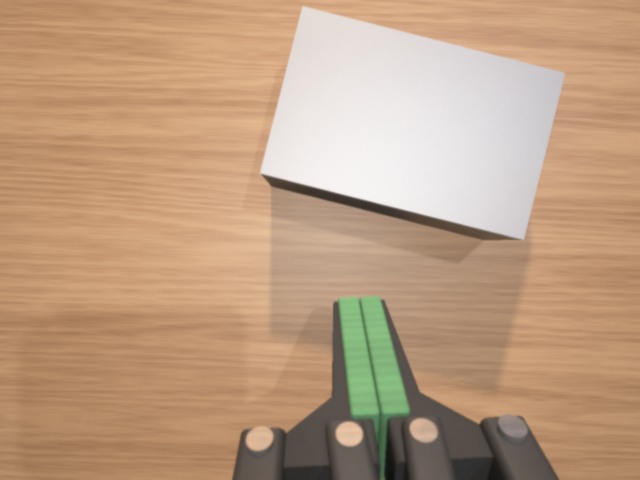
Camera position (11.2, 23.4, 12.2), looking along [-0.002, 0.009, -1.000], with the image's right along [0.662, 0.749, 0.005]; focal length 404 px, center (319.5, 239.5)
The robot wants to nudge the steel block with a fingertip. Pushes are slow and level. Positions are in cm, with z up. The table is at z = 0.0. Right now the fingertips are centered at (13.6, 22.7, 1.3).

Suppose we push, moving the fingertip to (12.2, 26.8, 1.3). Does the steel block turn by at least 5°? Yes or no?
Yes

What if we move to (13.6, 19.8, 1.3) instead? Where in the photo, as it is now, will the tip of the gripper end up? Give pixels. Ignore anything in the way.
(278, 398)
